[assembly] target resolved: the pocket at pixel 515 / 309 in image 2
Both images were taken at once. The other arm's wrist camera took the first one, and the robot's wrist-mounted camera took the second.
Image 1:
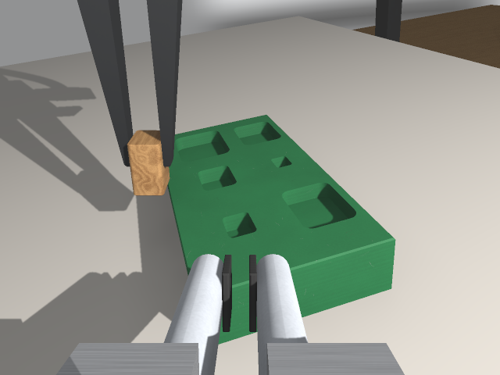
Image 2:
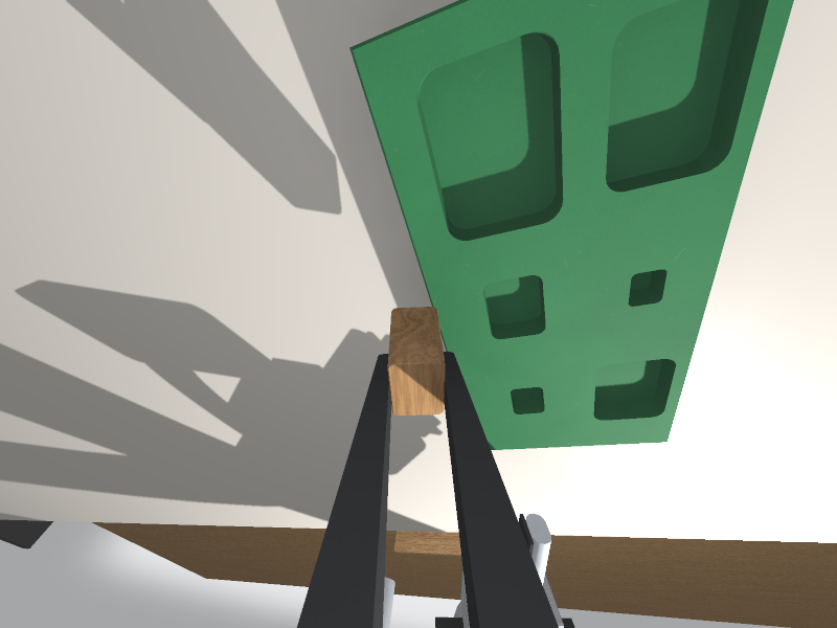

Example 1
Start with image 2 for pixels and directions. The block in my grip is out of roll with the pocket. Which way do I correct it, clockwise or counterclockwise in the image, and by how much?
Counterclockwise, by 14.8°.
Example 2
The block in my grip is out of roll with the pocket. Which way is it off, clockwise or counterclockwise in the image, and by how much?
Clockwise, by 14.8°.
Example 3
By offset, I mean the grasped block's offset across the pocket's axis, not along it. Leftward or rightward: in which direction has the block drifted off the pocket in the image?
Leftward
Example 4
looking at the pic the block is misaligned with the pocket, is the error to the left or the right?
to the left
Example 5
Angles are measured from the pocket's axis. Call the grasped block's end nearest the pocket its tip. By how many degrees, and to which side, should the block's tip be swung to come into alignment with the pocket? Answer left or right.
8.0 degrees, right
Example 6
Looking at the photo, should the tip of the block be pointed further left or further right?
It should be pointed further right.
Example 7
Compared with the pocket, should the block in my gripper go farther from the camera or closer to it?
It should go closer to the camera.
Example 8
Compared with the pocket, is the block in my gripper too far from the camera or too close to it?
It's too far from the camera.
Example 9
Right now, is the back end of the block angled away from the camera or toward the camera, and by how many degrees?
Toward the camera, 2.5 degrees
